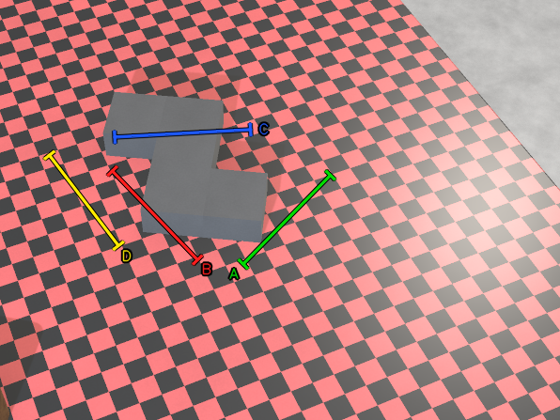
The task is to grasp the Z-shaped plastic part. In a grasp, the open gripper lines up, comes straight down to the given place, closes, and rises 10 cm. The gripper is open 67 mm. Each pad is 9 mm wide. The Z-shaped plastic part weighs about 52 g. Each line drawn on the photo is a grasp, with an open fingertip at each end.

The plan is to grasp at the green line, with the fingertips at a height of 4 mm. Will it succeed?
No
